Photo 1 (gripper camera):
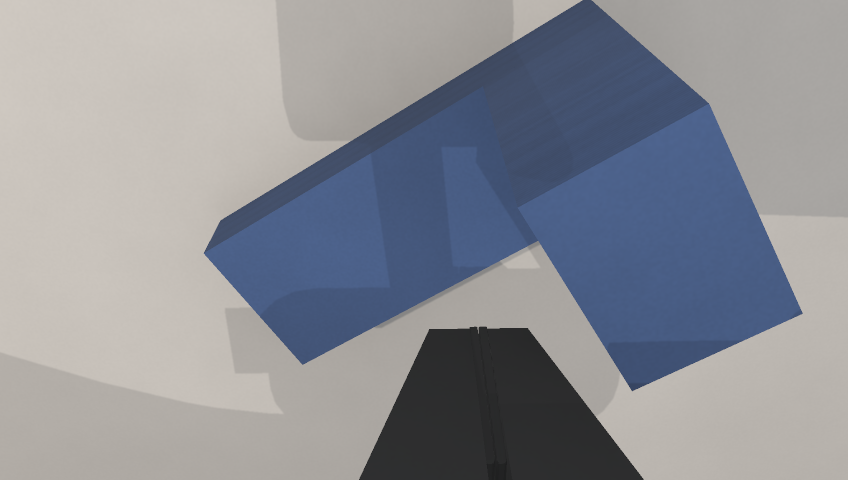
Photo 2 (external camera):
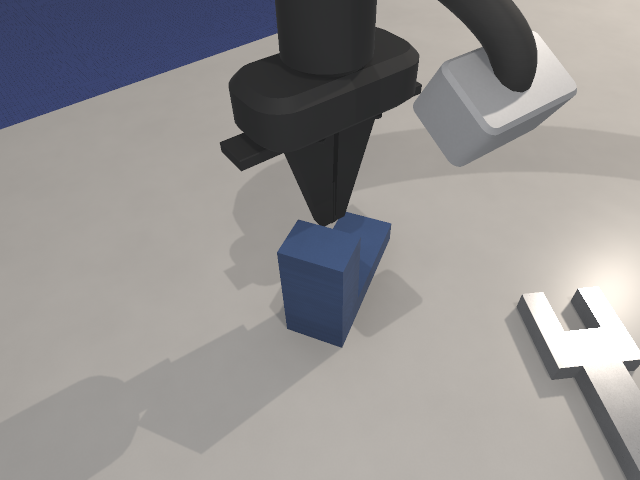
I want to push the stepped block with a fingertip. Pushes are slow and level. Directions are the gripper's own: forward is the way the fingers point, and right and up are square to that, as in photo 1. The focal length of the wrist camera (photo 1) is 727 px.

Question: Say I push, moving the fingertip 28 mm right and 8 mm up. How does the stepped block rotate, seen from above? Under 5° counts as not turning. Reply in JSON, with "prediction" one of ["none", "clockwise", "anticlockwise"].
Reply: {"prediction": "anticlockwise"}

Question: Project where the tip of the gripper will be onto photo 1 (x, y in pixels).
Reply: [648, 304]

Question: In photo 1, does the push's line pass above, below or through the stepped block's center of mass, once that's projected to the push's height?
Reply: Below it
